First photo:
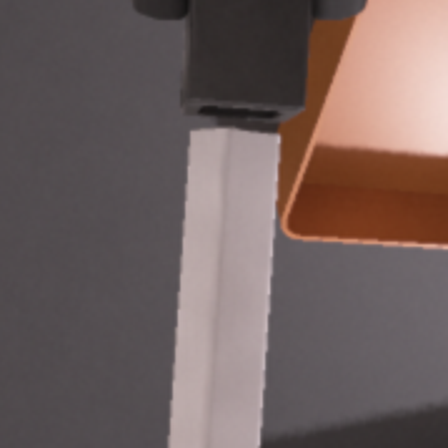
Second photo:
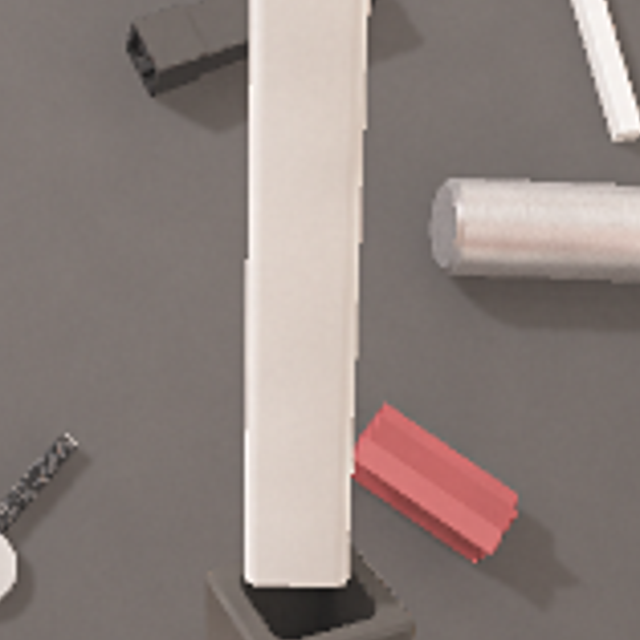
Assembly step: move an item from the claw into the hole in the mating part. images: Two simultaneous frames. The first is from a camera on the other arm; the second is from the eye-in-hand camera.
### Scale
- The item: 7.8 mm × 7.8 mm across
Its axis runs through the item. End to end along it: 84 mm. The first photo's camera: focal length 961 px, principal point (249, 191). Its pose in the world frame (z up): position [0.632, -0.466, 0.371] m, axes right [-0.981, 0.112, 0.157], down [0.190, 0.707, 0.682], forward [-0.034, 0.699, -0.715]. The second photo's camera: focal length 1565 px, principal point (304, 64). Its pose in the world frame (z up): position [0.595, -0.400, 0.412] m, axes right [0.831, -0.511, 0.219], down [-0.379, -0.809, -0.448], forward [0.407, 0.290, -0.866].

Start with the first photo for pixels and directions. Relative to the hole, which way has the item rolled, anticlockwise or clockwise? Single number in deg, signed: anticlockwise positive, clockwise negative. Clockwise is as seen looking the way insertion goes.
-26
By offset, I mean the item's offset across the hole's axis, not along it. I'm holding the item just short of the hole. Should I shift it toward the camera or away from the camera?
I should shift it toward the camera.
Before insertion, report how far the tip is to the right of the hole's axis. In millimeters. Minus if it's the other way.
-0.3
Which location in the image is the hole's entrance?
(239, 113)
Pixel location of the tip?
(235, 131)
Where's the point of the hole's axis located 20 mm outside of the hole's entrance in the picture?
(227, 297)
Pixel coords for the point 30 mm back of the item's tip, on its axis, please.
(216, 403)
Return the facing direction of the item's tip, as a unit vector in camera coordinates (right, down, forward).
[0.07, -1.00, 0.03]
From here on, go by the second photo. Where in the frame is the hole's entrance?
(308, 594)
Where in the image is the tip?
(296, 556)
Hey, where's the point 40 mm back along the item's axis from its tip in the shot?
(307, 65)
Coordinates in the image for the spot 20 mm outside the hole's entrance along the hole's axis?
(314, 361)
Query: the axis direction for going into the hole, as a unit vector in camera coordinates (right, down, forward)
[-0.02, 0.95, 0.31]
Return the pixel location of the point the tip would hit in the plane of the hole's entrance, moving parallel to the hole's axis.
(295, 576)
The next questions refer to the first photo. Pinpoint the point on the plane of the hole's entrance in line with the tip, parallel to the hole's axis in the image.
(236, 115)
